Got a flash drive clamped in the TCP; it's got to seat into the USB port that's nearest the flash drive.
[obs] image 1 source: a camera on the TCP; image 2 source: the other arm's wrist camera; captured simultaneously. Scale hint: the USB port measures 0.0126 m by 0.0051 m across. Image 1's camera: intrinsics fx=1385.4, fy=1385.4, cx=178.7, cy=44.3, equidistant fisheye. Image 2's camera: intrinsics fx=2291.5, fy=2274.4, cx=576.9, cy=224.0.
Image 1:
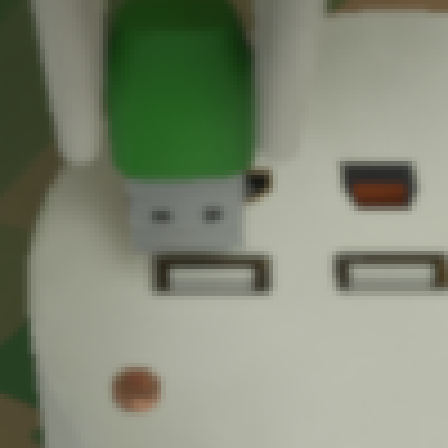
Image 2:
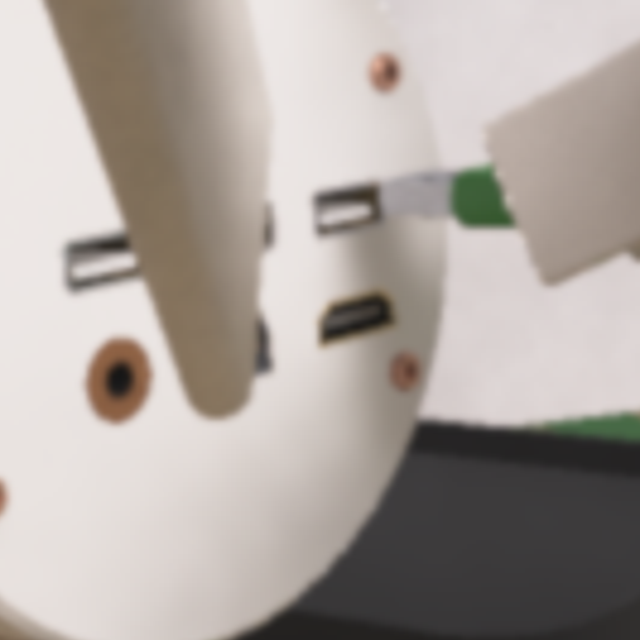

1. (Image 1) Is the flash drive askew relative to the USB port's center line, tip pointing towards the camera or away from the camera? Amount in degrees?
0°
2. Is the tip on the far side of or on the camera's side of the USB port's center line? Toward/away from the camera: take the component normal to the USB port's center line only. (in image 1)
Camera's side
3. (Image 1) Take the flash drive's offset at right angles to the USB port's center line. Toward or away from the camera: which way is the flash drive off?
Toward the camera
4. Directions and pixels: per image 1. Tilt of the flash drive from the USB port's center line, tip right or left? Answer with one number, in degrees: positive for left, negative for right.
-3
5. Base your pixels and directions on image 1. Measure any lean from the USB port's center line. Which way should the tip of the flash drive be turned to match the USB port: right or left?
Left
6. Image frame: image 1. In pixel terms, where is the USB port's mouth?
(211, 274)
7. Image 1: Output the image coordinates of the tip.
(189, 237)
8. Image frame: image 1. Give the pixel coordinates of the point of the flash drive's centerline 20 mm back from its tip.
(180, 97)
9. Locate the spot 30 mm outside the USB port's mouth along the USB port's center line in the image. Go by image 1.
(216, 68)
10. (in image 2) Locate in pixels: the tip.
(408, 191)
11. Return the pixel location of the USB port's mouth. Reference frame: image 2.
(349, 208)
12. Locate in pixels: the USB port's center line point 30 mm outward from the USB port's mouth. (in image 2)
(529, 218)
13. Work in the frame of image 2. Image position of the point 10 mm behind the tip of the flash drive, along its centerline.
(470, 193)
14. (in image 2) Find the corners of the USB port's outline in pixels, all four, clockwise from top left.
(314, 196), (379, 183), (382, 220), (317, 235)
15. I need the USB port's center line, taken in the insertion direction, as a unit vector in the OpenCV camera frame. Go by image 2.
[-0.80, -0.04, 0.60]
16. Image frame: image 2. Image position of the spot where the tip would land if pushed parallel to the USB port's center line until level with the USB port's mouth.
(360, 189)
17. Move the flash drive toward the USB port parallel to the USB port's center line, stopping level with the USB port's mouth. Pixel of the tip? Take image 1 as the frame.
(189, 288)
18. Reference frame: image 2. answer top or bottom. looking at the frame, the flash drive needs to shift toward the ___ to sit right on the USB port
bottom
